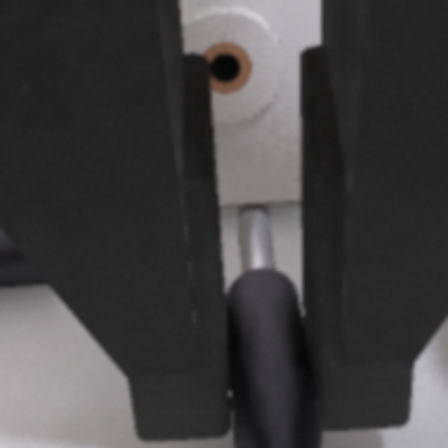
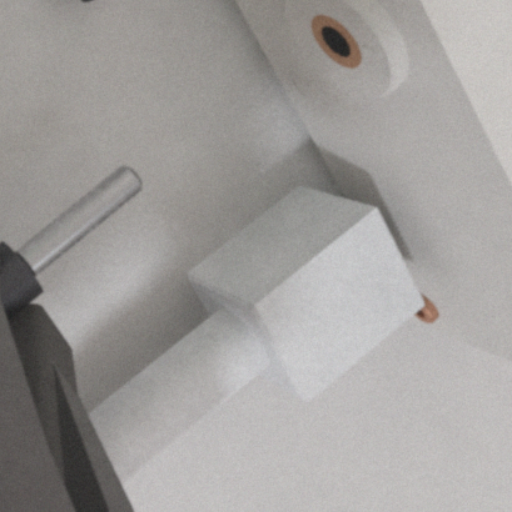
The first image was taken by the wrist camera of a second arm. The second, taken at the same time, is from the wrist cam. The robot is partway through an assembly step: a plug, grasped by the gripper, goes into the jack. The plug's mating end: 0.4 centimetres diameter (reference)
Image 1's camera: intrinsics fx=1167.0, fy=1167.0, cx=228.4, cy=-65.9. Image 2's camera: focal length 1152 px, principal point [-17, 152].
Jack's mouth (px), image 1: [225, 67]
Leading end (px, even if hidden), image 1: [253, 223]
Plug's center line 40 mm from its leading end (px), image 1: [277, 432]
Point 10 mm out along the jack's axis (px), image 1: [226, 91]
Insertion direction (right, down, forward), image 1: [-0.02, -0.20, 0.98]
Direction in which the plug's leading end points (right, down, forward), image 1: [-0.03, -0.22, 0.97]
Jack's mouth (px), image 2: [336, 41]
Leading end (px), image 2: [134, 175]
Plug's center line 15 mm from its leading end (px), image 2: [41, 251]
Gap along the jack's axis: 26 mm
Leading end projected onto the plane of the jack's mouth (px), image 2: [286, 51]
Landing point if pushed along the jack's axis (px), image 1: [246, 144]
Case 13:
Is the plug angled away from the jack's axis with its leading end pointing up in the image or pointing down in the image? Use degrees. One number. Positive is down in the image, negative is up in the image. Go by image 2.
0
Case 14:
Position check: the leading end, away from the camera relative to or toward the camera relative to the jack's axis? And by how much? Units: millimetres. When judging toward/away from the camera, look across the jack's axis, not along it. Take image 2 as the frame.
Away, 12 mm
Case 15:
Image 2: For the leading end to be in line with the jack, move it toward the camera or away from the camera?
Toward
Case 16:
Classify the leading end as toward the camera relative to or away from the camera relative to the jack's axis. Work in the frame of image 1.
Away
